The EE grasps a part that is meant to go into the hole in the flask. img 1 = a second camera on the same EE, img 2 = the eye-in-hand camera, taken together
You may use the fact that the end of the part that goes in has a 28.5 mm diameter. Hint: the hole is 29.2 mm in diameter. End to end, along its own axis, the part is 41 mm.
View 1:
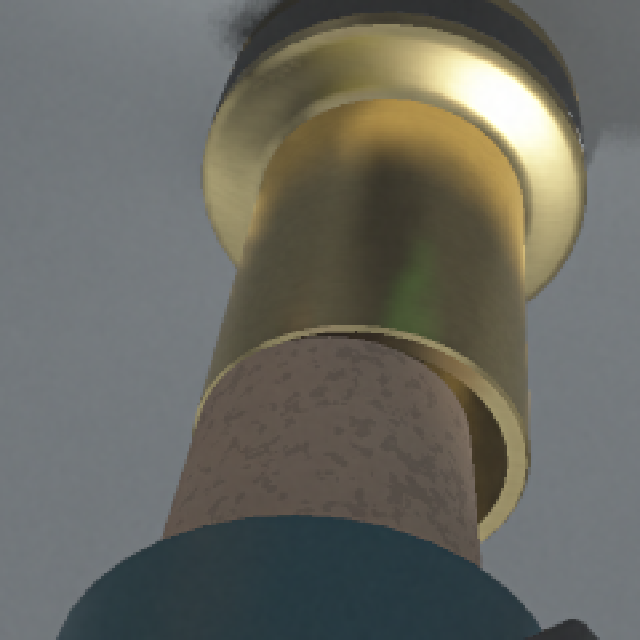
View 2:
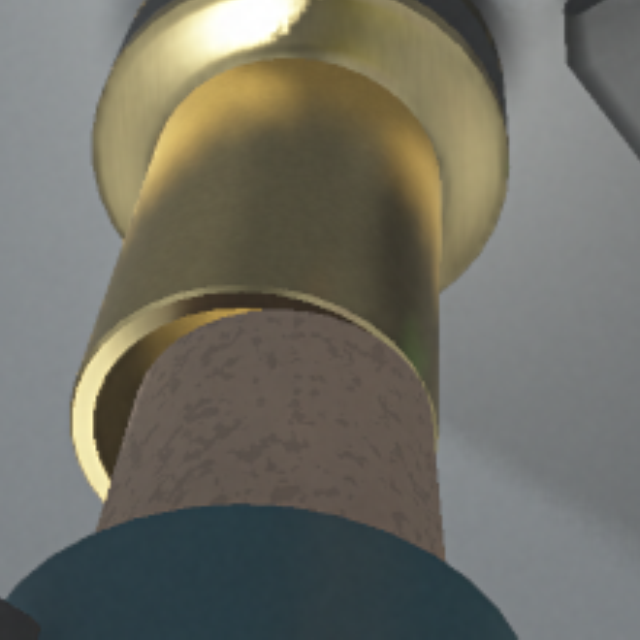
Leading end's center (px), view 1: (334, 444)
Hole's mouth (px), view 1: (360, 459)
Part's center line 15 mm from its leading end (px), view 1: (320, 573)
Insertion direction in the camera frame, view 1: [0.04, -0.45, 0.89]
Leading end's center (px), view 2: (283, 426)
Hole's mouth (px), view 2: (252, 438)
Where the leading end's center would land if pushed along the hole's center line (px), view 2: (285, 414)
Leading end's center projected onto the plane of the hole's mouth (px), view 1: (336, 432)
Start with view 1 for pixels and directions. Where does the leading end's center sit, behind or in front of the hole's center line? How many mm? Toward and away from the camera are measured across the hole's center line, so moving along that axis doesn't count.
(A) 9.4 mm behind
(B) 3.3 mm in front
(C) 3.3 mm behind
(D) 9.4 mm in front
B
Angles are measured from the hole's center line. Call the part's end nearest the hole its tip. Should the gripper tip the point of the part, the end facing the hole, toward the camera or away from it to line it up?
Toward the camera
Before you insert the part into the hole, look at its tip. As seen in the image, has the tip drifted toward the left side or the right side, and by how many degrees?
The left side, 2 degrees
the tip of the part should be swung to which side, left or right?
right
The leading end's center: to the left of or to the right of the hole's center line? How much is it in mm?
2.7 mm left
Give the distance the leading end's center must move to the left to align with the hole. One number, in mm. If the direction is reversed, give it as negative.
-2.7
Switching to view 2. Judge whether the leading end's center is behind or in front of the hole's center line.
In front
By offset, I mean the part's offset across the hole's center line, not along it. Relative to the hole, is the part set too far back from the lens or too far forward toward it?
Too far forward toward the lens, 3.4 mm.
